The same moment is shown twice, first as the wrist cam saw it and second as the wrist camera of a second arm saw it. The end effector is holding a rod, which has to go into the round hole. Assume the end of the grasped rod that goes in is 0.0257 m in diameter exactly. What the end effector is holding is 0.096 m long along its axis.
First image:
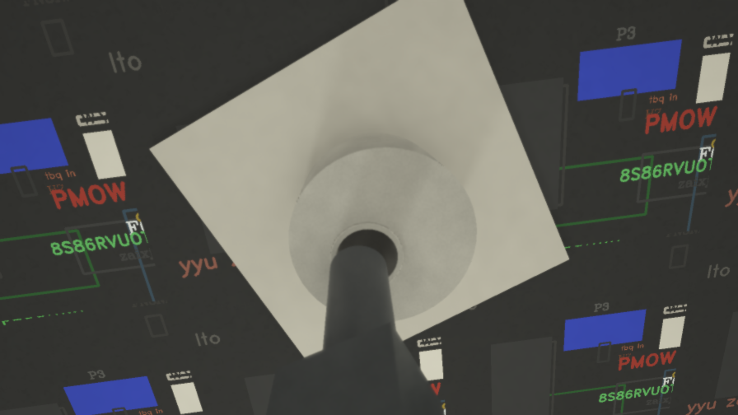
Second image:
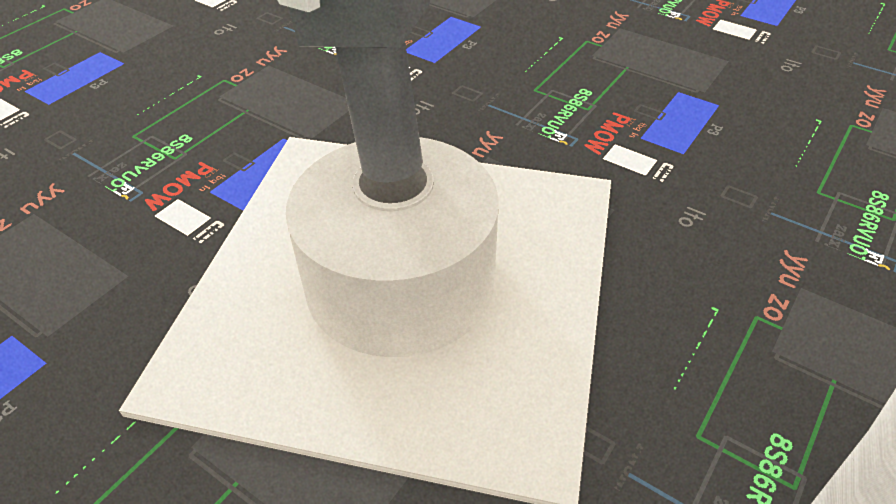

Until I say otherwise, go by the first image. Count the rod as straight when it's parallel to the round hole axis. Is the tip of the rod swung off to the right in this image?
Yes.

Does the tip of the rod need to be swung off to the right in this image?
No.

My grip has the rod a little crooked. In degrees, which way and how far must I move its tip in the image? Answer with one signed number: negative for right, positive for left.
2°

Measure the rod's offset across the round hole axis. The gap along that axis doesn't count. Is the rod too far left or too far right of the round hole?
left

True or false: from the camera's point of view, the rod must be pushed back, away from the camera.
False

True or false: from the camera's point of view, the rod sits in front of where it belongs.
False

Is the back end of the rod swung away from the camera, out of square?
Yes
